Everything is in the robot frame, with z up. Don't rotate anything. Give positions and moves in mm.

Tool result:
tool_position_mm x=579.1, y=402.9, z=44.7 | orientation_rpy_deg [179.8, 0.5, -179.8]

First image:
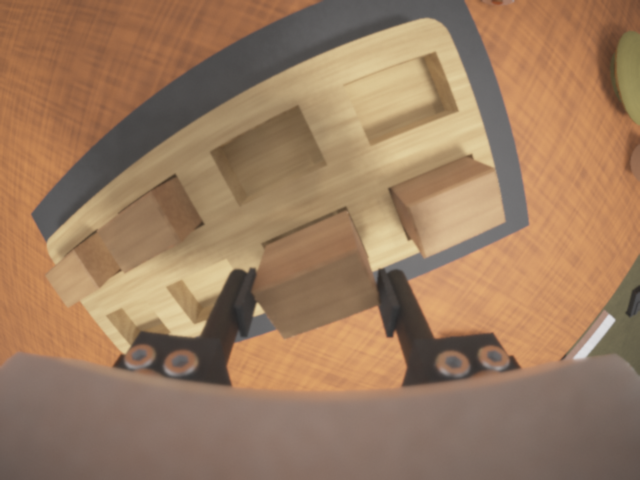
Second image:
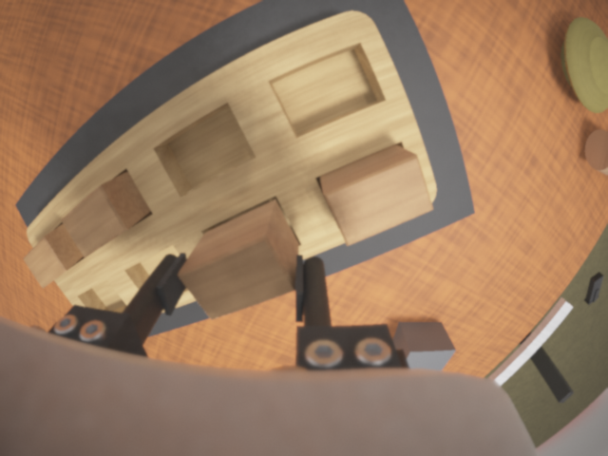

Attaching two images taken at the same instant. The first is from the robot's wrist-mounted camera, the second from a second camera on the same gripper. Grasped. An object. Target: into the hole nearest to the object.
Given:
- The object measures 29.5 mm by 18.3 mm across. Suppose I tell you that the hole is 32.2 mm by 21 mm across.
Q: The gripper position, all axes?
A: x=579.1, y=402.9, z=44.7
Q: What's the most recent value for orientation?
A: [179.8, 0.5, -179.8]
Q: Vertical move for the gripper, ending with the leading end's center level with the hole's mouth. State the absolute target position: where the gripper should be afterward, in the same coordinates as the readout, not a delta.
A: x=579.1, y=402.9, z=42.8
